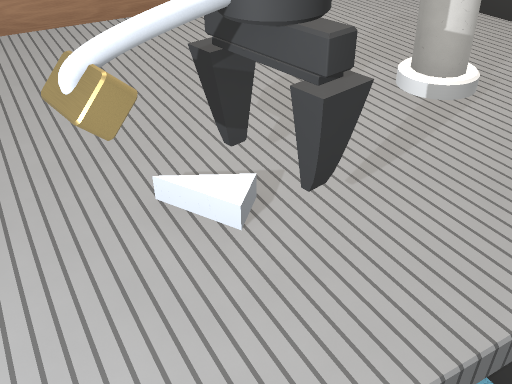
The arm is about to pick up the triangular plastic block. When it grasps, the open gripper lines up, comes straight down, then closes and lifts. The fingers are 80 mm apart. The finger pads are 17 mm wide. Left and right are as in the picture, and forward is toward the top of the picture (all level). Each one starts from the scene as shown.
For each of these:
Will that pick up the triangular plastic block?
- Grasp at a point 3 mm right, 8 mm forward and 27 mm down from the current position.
No.
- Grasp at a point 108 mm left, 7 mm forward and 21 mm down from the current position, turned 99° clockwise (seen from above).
No.
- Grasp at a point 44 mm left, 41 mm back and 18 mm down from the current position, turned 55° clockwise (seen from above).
No.
